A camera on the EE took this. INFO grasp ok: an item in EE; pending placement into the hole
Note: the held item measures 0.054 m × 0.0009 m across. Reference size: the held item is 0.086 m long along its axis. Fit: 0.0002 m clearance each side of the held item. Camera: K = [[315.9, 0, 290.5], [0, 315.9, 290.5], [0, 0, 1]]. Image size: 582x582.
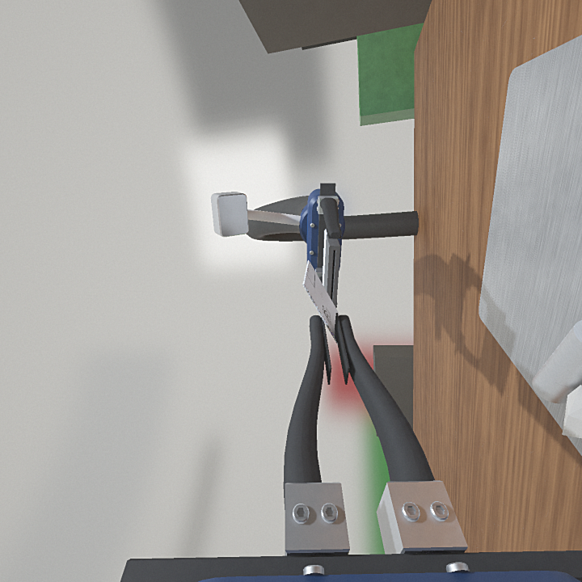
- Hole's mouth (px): [332, 282]
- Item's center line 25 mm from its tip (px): [326, 298]
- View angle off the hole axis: 24°
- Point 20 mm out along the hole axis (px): [335, 292]
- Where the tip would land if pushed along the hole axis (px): [323, 281]

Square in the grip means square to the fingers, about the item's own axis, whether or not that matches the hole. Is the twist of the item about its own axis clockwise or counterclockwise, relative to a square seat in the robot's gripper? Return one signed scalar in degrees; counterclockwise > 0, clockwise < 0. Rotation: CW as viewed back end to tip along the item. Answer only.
30

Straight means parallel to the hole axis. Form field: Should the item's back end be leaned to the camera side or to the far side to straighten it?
The back end should be leaned 11° to the far side.

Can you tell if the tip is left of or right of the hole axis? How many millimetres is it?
Left, 7 mm

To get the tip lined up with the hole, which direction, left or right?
Right

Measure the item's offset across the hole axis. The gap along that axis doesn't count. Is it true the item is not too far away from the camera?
Yes

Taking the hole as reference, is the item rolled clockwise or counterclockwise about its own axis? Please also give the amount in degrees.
Counterclockwise, 31°

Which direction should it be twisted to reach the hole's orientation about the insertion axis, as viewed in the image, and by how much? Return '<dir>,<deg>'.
clockwise,31
